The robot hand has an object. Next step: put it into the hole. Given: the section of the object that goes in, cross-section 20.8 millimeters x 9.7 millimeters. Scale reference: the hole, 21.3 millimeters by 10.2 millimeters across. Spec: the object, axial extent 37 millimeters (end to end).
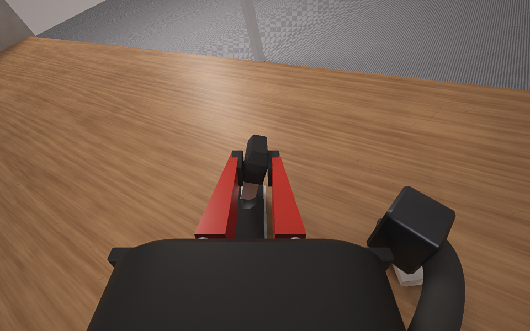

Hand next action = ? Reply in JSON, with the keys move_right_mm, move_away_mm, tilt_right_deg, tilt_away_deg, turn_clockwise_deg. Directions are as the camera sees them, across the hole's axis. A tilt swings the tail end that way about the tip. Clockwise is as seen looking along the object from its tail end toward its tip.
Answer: {"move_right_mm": 0.1, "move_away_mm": -0.9, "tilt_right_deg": -14, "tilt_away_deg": -11, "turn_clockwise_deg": -1}
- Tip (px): (248, 189)
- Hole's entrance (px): (248, 195)
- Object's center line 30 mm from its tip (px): (257, 152)
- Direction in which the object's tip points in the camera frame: [-0.22, 0.79, 0.58]
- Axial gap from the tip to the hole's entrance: 5.7 mm
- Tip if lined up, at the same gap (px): (248, 190)
